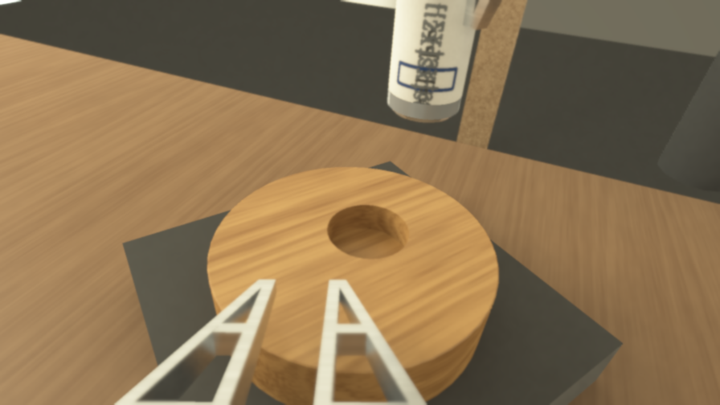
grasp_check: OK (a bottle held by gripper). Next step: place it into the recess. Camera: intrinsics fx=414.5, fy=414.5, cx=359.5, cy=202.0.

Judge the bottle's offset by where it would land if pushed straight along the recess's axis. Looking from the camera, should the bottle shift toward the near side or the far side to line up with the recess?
Near side
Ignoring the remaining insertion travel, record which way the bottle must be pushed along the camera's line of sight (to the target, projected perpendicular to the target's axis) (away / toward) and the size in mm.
Toward, 9.9 mm
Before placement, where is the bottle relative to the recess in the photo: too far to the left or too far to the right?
It's too far to the right.
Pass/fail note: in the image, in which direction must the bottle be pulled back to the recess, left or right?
Left
